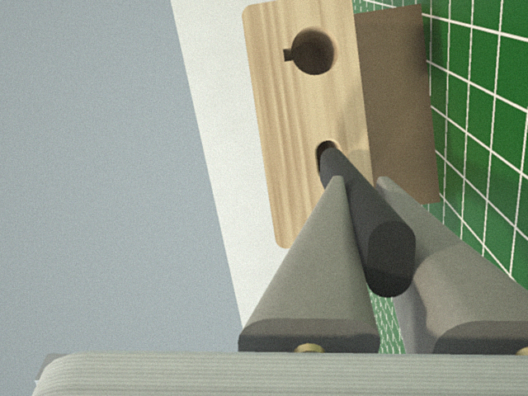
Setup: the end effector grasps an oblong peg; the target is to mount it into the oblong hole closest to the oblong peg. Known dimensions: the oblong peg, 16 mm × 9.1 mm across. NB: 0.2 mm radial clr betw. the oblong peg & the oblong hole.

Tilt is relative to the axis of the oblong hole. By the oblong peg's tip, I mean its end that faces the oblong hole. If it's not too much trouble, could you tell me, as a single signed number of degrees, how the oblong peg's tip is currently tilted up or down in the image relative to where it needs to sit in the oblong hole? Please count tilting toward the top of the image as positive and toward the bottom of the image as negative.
+6°
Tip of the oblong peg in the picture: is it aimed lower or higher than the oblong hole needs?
higher
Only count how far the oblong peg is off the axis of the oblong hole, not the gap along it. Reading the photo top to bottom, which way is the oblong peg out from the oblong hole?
Toward the bottom
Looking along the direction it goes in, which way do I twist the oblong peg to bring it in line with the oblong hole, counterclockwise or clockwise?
Twist it 9° counterclockwise.
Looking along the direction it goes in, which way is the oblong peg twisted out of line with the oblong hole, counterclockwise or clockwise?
It's twisted 9° clockwise out of line.
